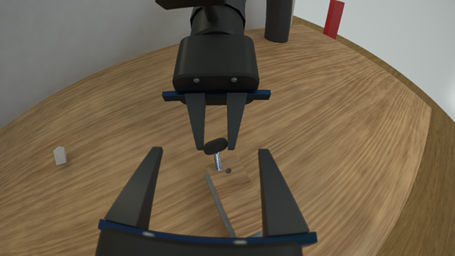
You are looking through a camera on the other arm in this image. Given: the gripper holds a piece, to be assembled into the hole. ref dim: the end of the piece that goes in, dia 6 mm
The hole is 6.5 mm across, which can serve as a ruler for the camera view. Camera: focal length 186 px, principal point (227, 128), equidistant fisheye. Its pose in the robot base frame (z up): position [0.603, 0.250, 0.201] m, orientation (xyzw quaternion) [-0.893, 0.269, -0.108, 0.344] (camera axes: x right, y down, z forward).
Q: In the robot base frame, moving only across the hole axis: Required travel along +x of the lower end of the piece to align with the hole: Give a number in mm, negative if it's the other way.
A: 6.6
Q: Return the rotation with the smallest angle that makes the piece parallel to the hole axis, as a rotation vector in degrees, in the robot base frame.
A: [0, 3, 0]
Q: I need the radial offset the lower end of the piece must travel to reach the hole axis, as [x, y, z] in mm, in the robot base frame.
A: [6.6, -6.9, 0.0]
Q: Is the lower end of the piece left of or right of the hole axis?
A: left
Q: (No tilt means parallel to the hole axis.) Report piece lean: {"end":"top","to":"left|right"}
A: {"end":"top","to":"left"}
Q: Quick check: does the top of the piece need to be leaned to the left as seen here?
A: No.
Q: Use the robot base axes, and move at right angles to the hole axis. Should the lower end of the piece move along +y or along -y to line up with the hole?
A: -y
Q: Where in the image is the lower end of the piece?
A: (218, 168)
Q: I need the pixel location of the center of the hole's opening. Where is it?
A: (227, 170)
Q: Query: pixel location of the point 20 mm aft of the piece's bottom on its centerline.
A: (217, 158)
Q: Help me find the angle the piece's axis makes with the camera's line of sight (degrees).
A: 29
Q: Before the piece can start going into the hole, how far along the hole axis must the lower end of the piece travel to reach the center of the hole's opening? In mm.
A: 0.3 mm
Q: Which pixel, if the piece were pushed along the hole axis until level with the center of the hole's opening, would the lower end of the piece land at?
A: (218, 168)
